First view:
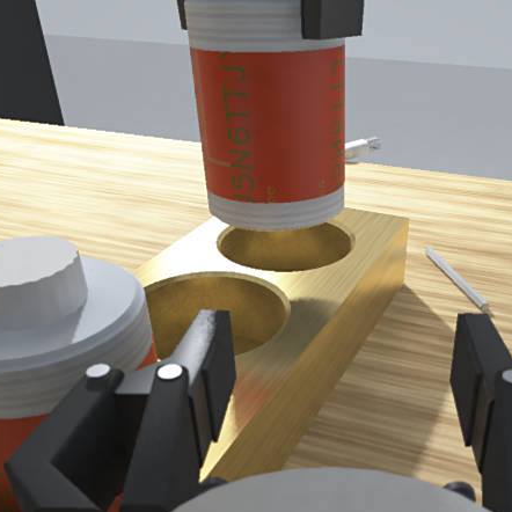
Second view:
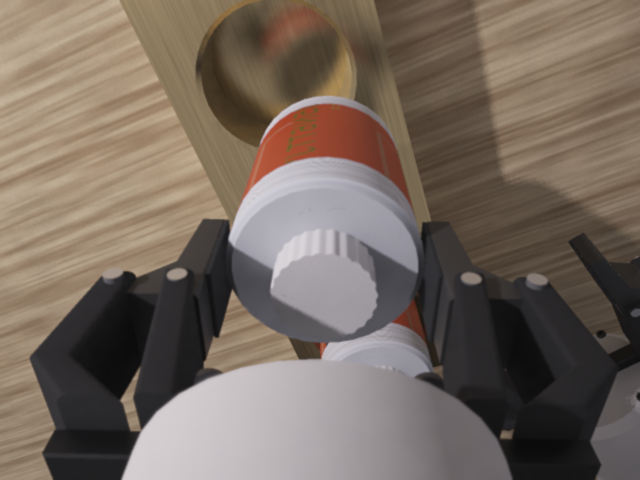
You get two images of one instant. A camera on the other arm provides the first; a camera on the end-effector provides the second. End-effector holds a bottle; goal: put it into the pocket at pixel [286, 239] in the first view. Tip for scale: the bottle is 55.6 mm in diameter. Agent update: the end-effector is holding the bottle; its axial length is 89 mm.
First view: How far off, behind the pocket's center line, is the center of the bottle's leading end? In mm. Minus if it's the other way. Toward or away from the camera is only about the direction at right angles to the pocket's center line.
-31.8

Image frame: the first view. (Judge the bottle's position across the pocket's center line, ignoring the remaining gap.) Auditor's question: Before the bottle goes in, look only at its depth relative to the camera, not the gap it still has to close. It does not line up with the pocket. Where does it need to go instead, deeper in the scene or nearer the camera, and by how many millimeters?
Deeper in the scene, 31.8 mm

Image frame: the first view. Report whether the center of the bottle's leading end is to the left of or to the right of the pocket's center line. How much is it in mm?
3.3 mm left

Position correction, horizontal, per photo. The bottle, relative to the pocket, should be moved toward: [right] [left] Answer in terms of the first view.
Right

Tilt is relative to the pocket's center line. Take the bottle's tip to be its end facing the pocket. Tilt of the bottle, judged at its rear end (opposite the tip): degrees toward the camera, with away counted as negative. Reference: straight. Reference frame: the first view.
-3°

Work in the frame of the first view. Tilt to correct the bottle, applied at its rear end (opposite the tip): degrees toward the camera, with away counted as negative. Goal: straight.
3°
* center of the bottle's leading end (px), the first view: (277, 208)
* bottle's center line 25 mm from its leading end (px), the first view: (273, 146)
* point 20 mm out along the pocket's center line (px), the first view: (284, 199)
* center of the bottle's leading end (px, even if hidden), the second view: (327, 163)
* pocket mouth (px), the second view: (276, 82)
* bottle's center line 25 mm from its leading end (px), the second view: (326, 190)
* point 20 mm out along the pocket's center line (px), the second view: (274, 96)
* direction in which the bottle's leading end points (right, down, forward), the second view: [0.02, -0.52, 0.86]
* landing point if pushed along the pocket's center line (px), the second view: (325, 136)
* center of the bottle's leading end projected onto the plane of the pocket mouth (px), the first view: (280, 270)
